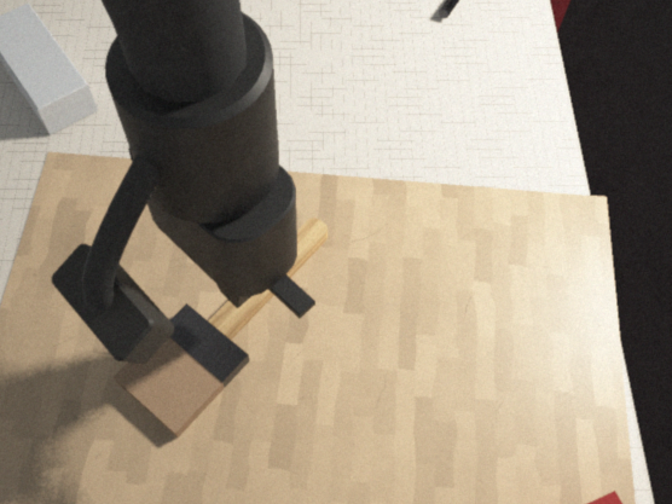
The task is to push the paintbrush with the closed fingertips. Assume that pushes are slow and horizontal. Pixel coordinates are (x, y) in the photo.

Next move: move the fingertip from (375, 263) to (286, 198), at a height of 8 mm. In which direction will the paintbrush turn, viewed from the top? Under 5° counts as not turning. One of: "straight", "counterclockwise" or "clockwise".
counterclockwise
